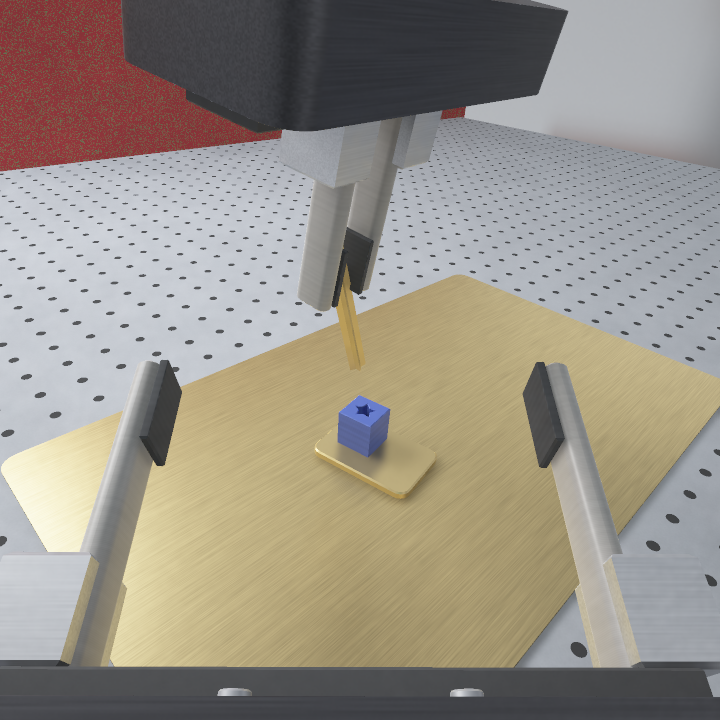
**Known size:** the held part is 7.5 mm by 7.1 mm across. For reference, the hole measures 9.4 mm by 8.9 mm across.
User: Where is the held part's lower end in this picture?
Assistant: [356, 365]

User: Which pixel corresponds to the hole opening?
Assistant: [364, 410]

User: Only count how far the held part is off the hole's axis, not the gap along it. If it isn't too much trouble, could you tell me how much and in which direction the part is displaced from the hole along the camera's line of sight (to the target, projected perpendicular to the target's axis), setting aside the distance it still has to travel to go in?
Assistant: 2 mm away from the camera

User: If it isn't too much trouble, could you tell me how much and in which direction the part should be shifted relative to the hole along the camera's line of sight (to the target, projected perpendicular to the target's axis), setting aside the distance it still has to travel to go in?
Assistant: 2 mm toward the camera

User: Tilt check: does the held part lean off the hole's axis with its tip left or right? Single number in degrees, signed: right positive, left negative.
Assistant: 10

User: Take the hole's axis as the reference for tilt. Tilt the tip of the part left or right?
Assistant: Left

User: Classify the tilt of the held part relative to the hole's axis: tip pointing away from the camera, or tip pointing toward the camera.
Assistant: Away

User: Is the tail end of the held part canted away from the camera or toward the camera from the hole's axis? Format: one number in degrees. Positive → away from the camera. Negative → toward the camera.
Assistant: -19

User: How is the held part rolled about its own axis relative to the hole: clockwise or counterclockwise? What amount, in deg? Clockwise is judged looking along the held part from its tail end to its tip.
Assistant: Counterclockwise, 3°

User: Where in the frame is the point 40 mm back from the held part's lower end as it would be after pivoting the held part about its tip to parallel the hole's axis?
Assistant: [362, 282]

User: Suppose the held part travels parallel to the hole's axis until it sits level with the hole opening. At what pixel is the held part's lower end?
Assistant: [354, 407]

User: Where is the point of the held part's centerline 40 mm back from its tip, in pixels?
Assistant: [343, 301]

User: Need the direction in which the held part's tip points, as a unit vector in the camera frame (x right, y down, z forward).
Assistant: [0.13, 0.63, 0.77]

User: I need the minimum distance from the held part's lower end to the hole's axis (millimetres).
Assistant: 5 mm

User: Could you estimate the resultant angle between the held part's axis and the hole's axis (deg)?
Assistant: 21°
